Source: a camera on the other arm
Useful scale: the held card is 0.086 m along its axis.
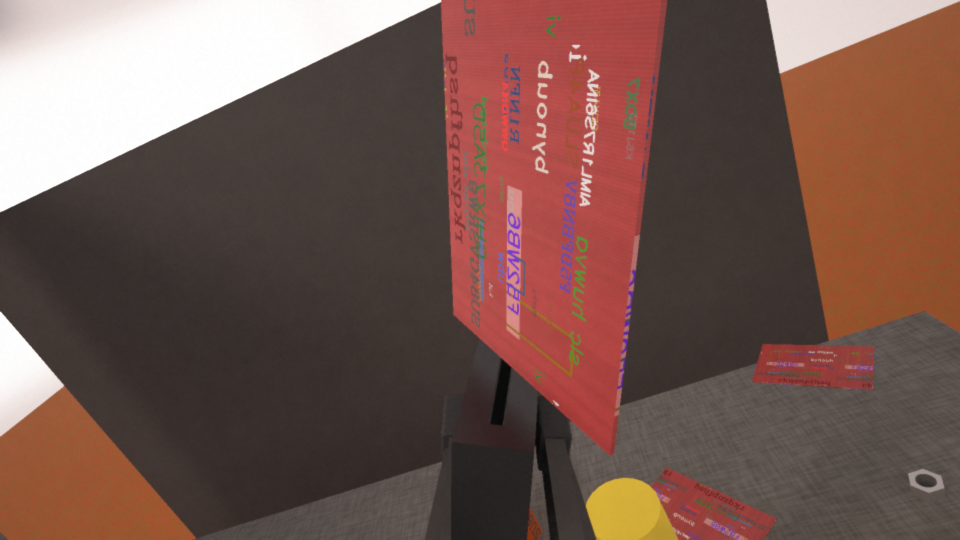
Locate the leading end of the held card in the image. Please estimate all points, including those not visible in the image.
x=517, y=370

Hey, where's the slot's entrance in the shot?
x=509, y=347

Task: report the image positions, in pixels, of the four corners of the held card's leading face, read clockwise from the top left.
x=456, y=317, x=459, y=316, x=608, y=449, x=603, y=451

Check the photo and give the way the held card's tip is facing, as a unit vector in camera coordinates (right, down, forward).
[0.01, 0.91, 0.41]

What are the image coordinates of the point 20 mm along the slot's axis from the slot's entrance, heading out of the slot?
x=513, y=269

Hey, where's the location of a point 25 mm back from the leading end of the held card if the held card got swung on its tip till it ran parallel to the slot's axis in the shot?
x=524, y=254

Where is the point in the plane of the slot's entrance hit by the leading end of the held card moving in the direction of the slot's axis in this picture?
x=515, y=395

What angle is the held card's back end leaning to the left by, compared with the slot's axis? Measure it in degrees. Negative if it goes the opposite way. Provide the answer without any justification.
2

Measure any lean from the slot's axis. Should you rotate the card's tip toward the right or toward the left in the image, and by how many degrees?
Toward the left, 2°

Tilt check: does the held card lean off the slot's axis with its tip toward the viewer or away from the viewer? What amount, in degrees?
1° away

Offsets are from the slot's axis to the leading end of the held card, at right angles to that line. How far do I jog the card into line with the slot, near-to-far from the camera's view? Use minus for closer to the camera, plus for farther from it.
+18.5 mm

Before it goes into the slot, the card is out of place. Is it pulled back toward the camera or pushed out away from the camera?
Pulled back

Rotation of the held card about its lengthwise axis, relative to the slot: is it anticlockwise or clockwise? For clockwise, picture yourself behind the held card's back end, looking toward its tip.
Anticlockwise

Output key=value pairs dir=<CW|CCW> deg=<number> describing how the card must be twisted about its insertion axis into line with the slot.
dir=CW deg=38
